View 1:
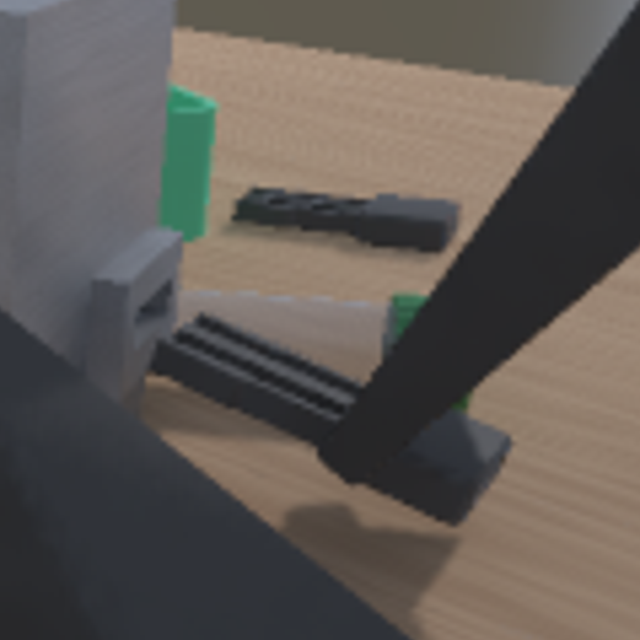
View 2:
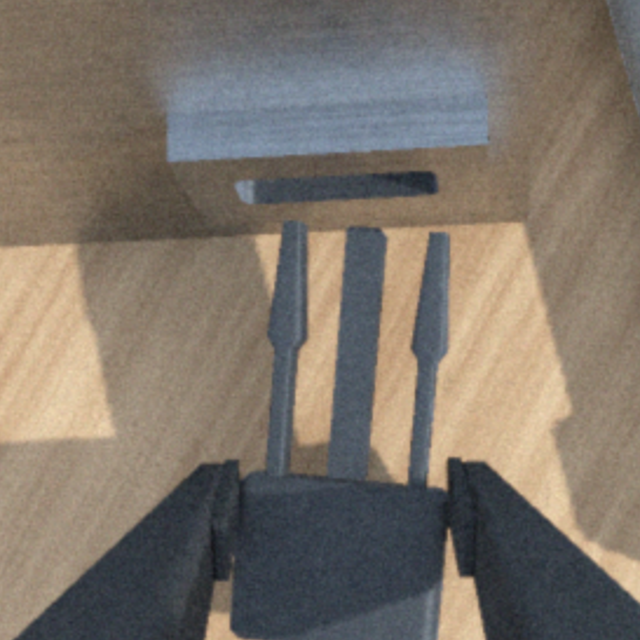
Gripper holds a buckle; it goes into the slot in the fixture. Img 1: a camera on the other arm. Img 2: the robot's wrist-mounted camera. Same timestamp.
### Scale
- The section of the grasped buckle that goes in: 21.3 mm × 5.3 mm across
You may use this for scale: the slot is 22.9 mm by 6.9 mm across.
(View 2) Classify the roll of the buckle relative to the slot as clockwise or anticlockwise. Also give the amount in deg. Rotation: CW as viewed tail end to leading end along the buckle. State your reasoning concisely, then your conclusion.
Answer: Across its leading end, its midline runs from [287, 222] to [449, 235]
Matched to the slot, that would run from [287, 222] to [449, 235]
So it's rolled about 0°
Answer: 0°

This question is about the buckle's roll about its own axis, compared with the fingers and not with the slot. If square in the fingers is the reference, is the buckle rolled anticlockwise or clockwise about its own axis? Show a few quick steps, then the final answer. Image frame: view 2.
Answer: Across its leading end, its midline runs from [287, 222] to [449, 235]
Square in the fingers, that would run from [285, 221] to [448, 236]
So it's rolled about 8° anticlockwise
Answer: anticlockwise

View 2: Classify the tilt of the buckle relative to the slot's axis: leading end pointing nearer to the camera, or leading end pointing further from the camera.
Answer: nearer

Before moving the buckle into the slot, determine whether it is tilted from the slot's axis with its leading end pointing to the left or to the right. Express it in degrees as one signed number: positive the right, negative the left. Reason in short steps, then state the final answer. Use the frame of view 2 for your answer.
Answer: Leading end at [367, 228]
30 mm back along its center line: [346, 482]
If it were straight, that would be at [371, 480]
The difference has a component of 24.2 px to the left
At about 8.51 px/mm, that's 24.2 / 8.51 = 2.8 mm
Its tail end leans asin(2.8 / 30) = 5° that way, so its leading end points to the right
Answer: 5

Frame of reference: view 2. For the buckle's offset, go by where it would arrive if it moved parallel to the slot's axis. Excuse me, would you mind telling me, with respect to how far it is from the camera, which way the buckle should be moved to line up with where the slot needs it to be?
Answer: Nearer the camera
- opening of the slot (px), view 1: [153, 312]
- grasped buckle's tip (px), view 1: [175, 338]
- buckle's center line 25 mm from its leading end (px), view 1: [325, 407]
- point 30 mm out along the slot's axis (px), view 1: [354, 339]
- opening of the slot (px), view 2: [337, 188]
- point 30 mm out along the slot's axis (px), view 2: [340, 446]
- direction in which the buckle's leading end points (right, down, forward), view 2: [0.09, -0.99, -0.14]
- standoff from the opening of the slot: 3.2 mm
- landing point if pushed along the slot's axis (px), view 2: [367, 203]
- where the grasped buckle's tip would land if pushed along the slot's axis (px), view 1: [155, 336]
